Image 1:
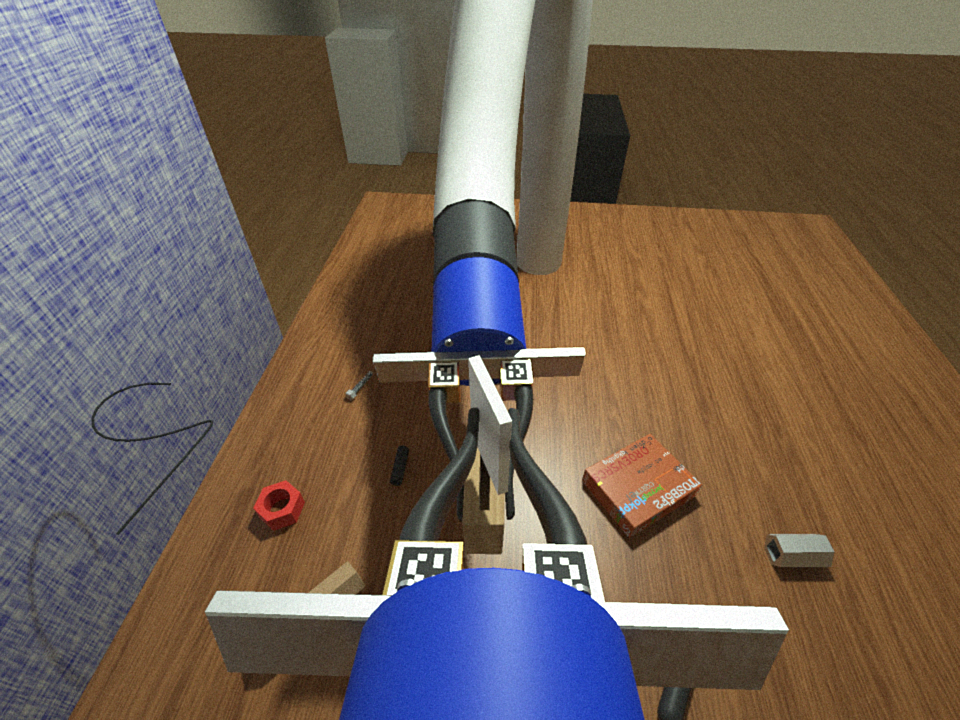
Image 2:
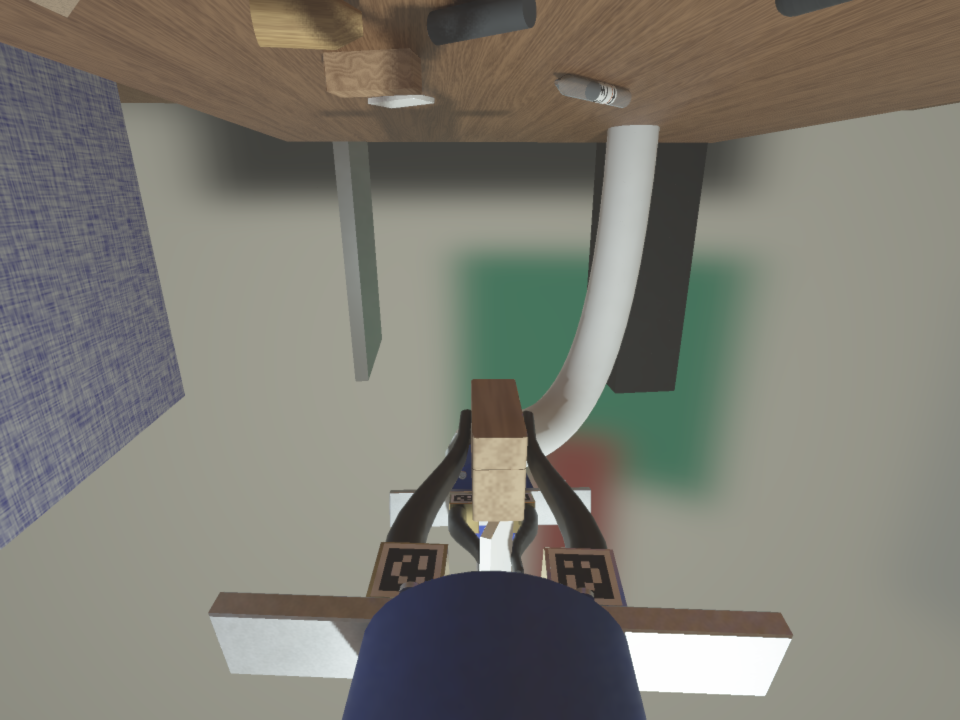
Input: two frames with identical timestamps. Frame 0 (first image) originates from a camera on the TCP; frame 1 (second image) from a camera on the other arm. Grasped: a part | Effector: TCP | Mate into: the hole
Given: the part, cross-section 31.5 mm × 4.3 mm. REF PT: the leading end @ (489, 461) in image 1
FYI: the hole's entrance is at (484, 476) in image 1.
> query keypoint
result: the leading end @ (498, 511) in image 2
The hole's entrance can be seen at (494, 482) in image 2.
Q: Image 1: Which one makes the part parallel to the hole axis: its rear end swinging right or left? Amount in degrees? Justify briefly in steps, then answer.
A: Leading end at (489, 461)
50 mm back along its center line: (489, 390)
If it were straight, that would be at (490, 390)
The difference has a component of 1.4 px left
At about 2.83 px/mm, that's 1.4 / 2.83 = 0.5 mm
Its rear end leans asin(0.5 / 50) = 1° that way, so its leading end points right
Answer: Right, 1 deg

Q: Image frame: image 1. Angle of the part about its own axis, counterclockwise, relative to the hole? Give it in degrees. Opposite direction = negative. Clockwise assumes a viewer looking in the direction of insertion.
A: 22

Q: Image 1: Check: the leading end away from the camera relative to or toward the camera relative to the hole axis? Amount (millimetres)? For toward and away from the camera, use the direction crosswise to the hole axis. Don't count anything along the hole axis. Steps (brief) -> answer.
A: Image 1: leading end at (489, 461), hole at (484, 476)
Image 2: leading end at (498, 511), hole at (494, 482)
Let g be the gap along the axis, d the offset away from image 1's camera, and s the offset to the right in image 1
s ≈ 1.9 mm
In image 1 it looks 6.2 mm out along the axis: 0.47 g + 0.88 d - 0.01 s = 6.2
In image 2 it looks 11.5 mm out along the axis: 0.8 g + 0.59 d - 0.03 s = 11.5
Solving: g = 15.2 mm, d = -1.1 mm
Answer: Toward, 1.1 mm

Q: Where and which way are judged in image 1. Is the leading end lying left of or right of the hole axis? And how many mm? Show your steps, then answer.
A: Leading end at (489, 461), hole at (484, 476)
Gap along the axis ≈ 15.1 mm
Pushed straight in, it lands at (488, 478)
Its miss has a component of 4.1 px right
Scale that way ≈ 2.2 px/mm
Offset = 4.1 / 2.2 = 1.9 mm
Answer: Right, 1.9 mm

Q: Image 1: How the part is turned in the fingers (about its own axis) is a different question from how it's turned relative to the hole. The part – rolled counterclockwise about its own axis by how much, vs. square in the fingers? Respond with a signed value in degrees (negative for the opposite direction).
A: 22

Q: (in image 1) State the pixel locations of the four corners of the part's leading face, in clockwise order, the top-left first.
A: (472, 434), (481, 431), (507, 492), (498, 495)

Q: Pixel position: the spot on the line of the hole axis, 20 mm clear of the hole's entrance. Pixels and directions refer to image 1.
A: (484, 453)

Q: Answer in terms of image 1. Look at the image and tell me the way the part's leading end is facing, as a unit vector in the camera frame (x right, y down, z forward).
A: [0.02, 0.66, 0.75]

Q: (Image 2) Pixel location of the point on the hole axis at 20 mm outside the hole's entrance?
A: (494, 523)

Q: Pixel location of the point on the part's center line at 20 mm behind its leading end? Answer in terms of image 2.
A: (497, 550)

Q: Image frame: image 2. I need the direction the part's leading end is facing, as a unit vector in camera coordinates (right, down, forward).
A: [0.01, -0.92, -0.38]

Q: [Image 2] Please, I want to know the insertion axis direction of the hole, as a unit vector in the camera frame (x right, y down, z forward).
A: [0.00, -0.92, -0.38]

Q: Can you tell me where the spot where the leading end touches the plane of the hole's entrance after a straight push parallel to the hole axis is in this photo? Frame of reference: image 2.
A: (499, 480)
